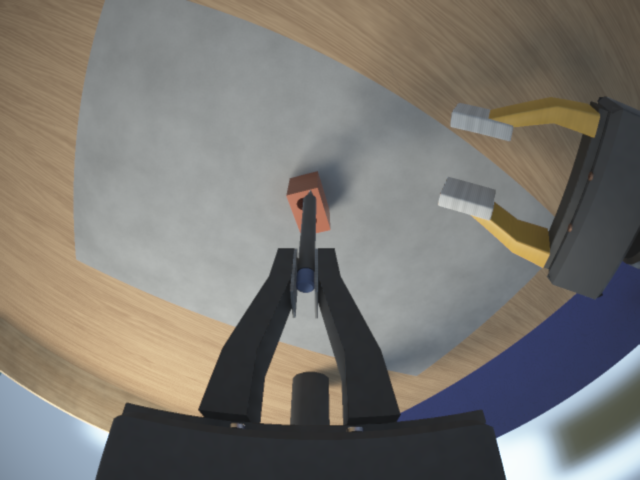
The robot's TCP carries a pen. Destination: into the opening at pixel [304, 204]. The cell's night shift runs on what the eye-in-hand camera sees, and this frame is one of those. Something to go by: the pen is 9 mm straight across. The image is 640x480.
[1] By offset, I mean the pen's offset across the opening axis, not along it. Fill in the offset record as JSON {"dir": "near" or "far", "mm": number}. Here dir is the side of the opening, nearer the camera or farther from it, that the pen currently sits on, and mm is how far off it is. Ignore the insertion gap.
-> {"dir": "near", "mm": 16.3}
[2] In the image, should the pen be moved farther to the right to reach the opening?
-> No
